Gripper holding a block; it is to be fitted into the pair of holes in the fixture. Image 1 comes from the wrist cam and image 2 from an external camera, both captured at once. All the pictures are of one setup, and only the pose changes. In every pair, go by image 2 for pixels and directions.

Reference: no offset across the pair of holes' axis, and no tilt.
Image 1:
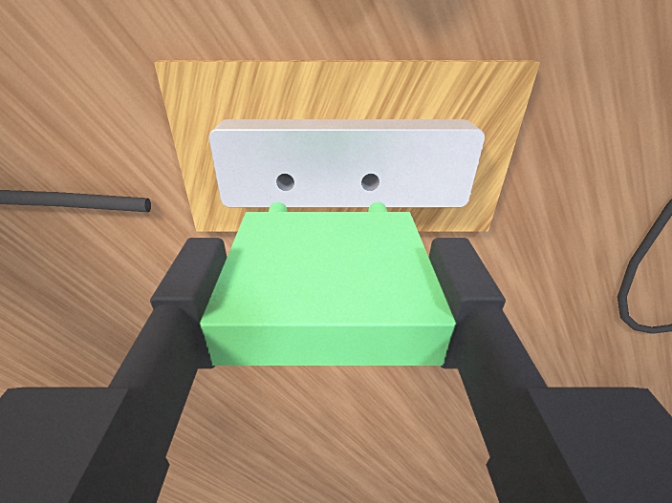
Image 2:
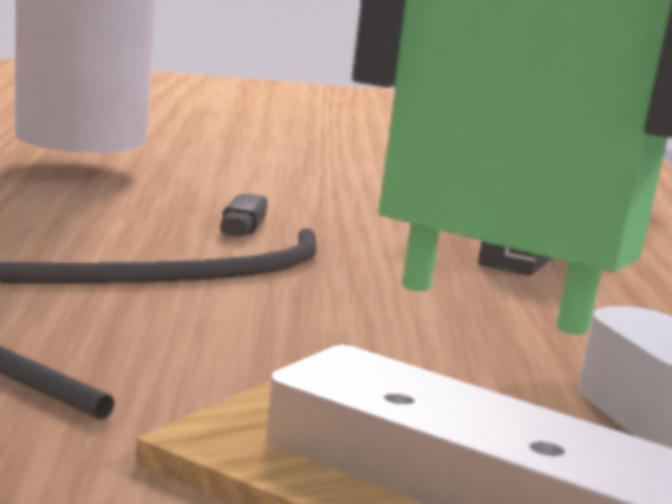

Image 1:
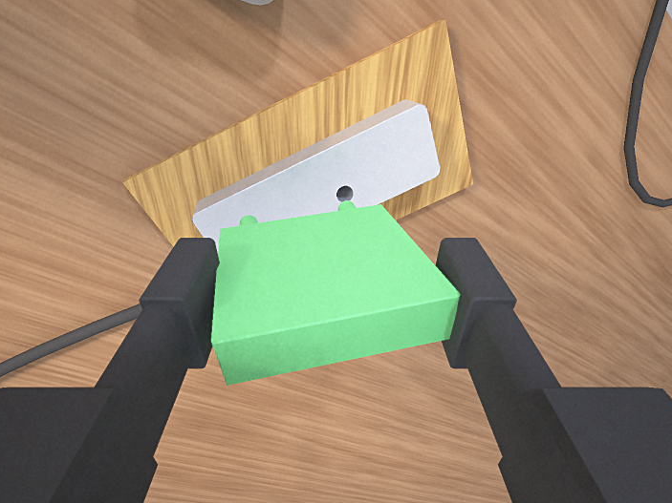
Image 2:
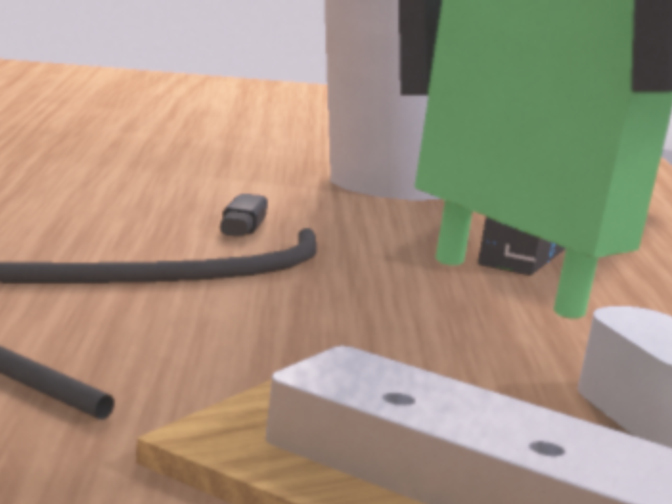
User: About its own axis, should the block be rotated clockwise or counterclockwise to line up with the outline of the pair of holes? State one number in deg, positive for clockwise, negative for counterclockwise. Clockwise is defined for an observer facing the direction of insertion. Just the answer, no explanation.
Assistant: -19
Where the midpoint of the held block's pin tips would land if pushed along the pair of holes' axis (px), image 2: [484, 404]
